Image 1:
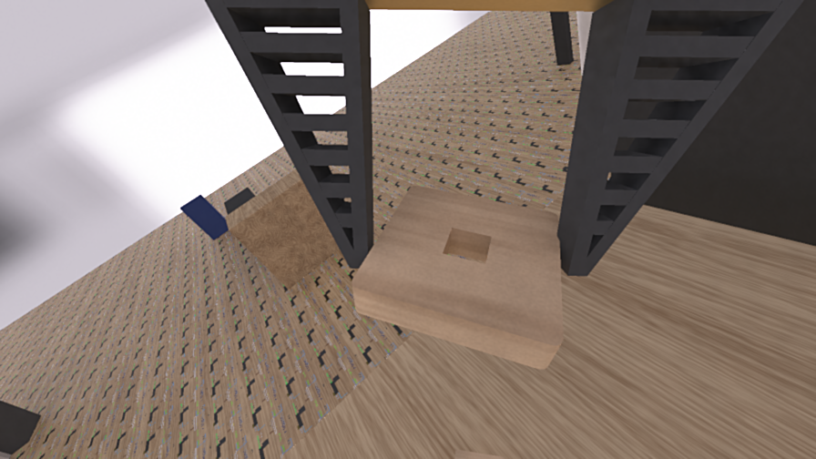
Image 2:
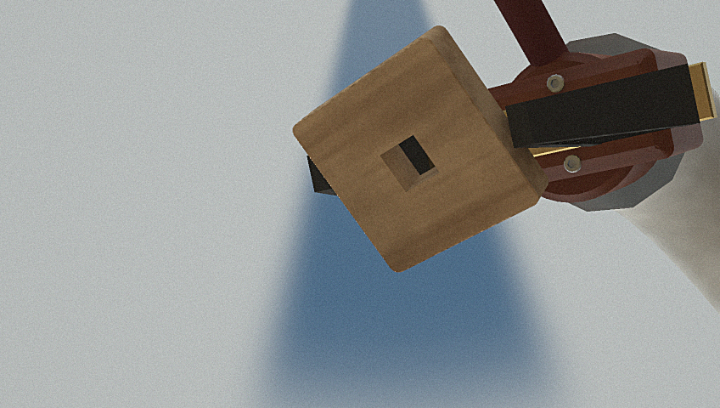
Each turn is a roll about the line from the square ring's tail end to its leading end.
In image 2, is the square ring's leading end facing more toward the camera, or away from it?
Toward

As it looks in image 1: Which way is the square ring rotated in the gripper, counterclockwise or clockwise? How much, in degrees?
16.2° clockwise

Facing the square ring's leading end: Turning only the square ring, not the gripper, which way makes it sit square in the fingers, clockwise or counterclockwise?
Clockwise

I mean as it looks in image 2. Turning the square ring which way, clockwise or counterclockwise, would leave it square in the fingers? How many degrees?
16.2° clockwise
